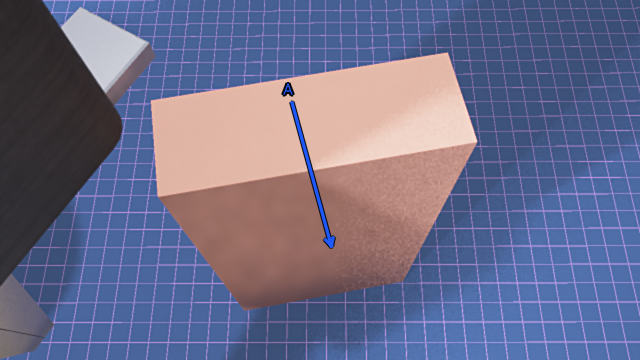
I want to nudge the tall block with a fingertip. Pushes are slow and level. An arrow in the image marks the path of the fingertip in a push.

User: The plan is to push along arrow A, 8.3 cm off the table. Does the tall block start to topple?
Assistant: Yes
